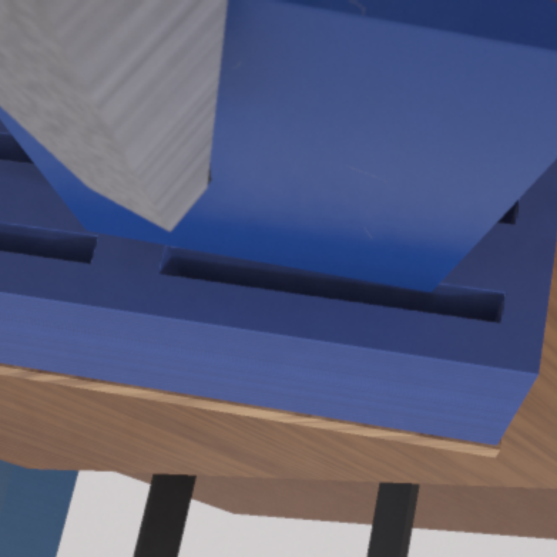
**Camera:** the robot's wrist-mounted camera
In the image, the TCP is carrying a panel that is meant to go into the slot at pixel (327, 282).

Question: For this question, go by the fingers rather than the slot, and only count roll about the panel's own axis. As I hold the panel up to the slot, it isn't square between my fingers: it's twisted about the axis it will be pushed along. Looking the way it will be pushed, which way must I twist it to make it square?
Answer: Clockwise
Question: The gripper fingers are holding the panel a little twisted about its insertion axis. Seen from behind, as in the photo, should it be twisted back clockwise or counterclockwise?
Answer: Clockwise
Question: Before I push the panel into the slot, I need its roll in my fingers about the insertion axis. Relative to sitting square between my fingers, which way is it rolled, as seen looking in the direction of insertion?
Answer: Counterclockwise
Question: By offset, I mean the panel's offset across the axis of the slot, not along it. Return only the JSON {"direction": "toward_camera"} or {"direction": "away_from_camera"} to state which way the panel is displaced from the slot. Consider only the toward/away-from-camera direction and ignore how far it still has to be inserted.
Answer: {"direction": "away_from_camera"}
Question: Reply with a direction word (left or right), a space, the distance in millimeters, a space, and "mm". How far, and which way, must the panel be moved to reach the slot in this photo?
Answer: right 11.6 mm
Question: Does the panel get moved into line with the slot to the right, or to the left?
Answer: right
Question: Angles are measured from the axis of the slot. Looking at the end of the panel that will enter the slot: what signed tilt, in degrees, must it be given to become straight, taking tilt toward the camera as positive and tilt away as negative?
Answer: 14°
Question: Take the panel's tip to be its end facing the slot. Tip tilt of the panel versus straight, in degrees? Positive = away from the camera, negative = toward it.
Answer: +14°
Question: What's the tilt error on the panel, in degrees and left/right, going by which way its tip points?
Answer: 4° left
